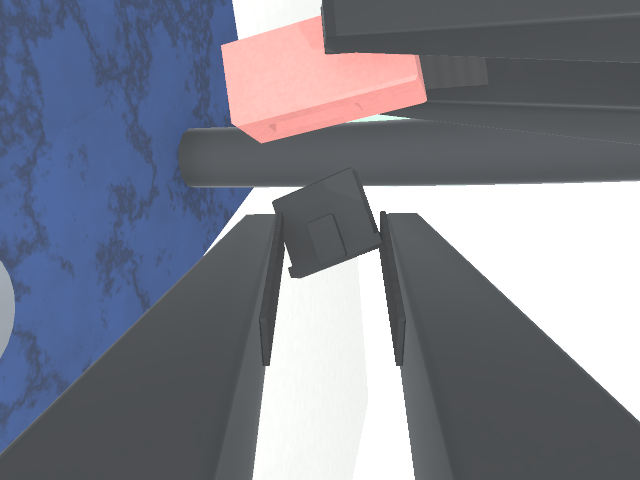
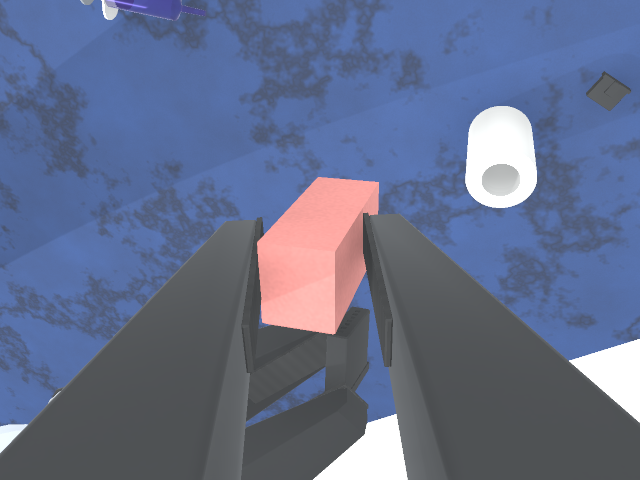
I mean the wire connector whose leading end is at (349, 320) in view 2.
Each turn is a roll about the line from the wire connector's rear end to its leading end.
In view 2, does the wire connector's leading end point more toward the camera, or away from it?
Toward
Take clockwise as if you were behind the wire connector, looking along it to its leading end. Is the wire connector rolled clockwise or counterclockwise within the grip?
Counterclockwise
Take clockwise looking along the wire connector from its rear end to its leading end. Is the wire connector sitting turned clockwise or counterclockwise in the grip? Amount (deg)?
Counterclockwise, 20 degrees
